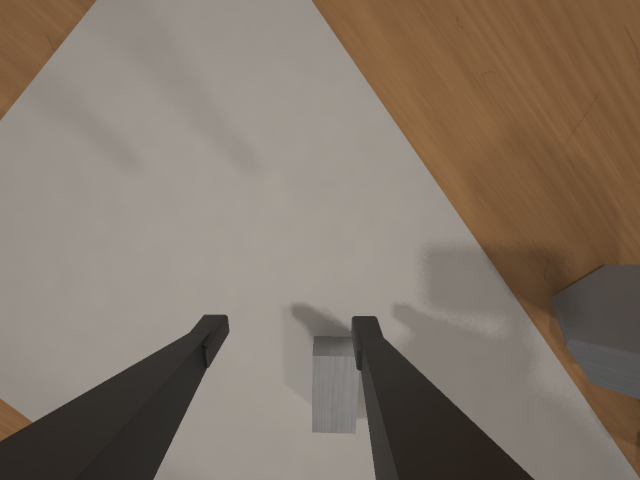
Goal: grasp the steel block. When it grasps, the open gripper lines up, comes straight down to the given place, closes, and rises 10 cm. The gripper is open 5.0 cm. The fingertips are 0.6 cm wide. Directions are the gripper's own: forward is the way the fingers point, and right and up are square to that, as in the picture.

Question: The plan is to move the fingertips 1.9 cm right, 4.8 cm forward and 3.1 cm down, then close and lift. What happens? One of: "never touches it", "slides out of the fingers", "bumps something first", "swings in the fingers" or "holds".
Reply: never touches it

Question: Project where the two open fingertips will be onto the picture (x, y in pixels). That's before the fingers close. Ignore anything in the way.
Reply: (292, 323) and (373, 324)
